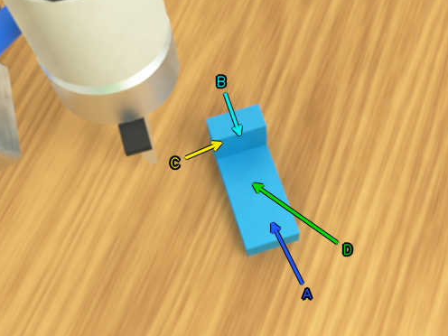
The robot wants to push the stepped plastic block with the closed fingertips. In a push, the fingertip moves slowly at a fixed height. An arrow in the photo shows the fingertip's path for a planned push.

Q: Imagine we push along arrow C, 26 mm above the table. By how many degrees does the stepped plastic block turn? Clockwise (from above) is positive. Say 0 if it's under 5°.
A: 10

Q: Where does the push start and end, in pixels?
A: From [186, 157] to [220, 143]
